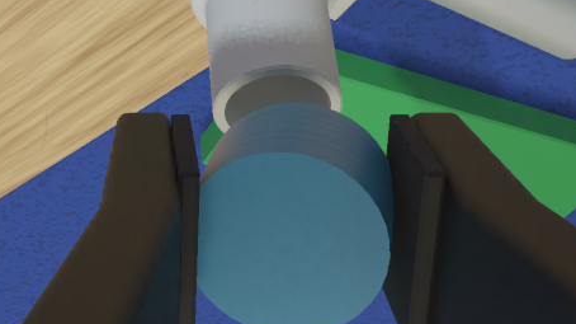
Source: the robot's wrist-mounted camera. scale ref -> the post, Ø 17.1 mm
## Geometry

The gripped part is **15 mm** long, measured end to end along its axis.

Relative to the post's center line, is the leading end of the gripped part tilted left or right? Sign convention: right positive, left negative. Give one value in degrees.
9.5
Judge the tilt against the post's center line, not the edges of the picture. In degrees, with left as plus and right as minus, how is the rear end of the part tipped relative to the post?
+9.5°
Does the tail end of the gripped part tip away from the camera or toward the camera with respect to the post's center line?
toward
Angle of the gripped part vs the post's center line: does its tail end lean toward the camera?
yes
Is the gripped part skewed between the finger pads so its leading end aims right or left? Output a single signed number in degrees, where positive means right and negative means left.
14.8
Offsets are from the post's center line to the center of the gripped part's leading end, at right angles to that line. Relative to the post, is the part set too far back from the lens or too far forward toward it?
Too far forward toward the lens, 3.5 mm.
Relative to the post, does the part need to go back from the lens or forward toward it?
Back from the lens, 3.5 mm.
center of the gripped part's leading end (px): (299, 189)
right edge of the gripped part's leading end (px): (395, 185)
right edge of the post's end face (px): (342, 102)
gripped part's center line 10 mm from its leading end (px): (289, 227)
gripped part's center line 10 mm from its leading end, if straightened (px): (307, 259)
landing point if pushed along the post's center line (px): (287, 91)
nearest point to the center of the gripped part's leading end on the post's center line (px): (288, 207)
